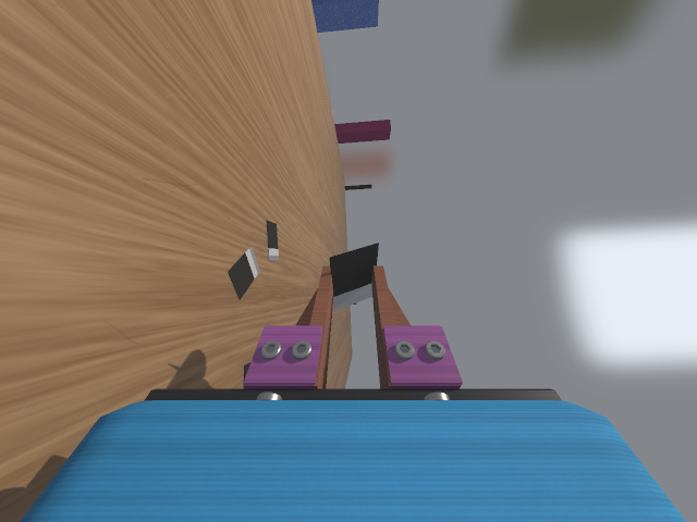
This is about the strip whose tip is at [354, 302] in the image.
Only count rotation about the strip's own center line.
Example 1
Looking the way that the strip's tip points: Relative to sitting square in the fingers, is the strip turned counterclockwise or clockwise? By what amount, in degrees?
Counterclockwise, 25.2°
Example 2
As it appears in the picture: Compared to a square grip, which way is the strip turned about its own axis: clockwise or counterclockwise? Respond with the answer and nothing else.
Counterclockwise
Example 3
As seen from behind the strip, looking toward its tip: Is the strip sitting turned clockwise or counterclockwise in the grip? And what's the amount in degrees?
Counterclockwise, 25.2°
